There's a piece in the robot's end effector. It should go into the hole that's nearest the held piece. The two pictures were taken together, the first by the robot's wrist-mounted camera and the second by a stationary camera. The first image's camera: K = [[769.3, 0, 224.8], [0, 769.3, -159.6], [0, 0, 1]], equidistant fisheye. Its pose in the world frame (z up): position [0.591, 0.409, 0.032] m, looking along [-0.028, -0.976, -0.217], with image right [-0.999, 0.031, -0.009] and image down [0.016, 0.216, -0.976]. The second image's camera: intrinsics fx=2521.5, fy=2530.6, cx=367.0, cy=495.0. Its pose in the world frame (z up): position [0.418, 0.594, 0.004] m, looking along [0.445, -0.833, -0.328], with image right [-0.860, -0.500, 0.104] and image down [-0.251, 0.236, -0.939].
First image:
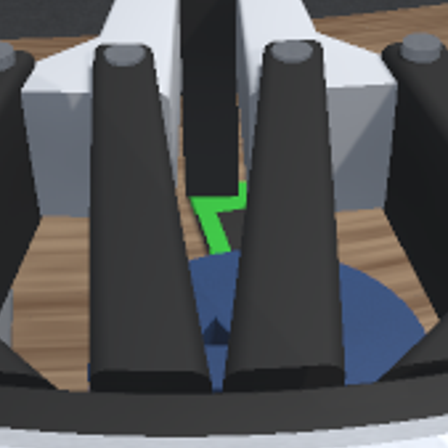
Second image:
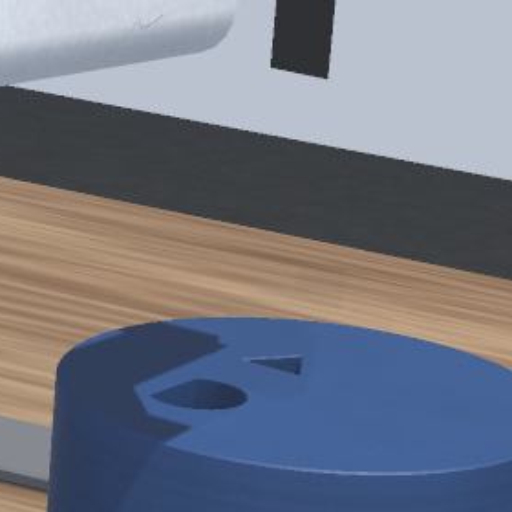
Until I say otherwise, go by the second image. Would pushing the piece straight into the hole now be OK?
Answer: Yes. It's lined up and straight, so push it straight in.
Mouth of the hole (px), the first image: (215, 335)
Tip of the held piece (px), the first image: (211, 188)
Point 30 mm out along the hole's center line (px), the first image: (212, 233)
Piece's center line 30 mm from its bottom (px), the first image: (208, 42)
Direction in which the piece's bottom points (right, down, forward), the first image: [0.01, 0.98, 0.22]
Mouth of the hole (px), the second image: (281, 362)
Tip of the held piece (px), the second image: (309, 71)
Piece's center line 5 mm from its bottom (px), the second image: (312, 34)
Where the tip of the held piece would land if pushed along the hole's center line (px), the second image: (281, 362)
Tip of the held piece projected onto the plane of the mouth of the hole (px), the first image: (215, 335)
